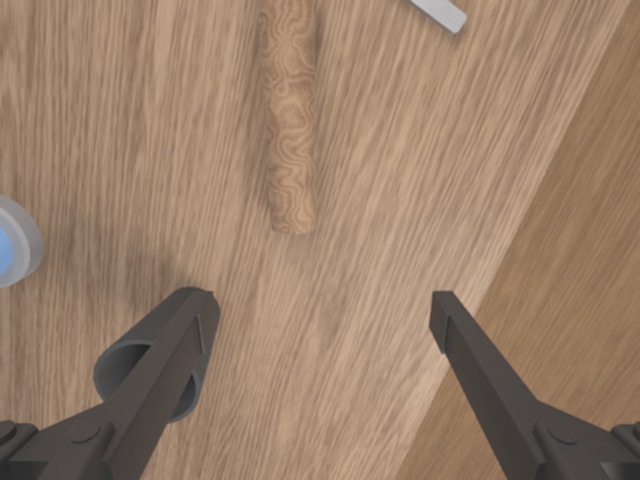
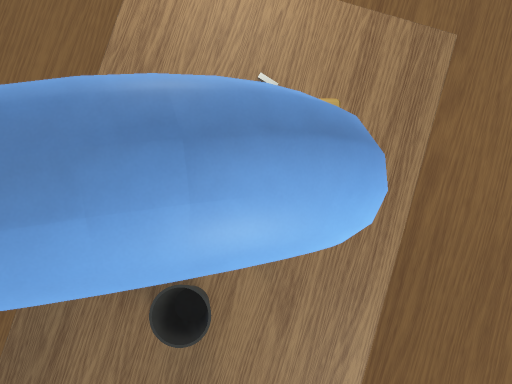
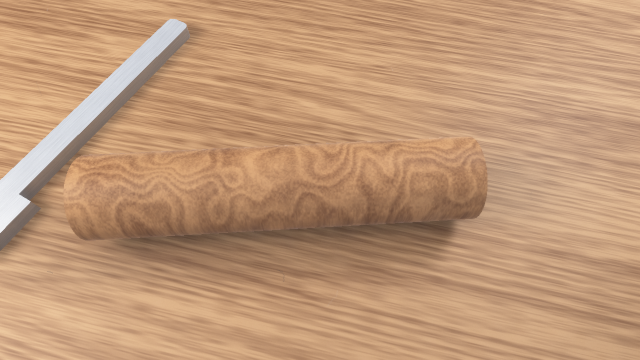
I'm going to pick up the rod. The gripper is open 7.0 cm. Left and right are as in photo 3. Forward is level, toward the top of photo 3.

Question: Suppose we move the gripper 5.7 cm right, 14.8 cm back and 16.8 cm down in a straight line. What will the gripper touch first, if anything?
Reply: Nothing
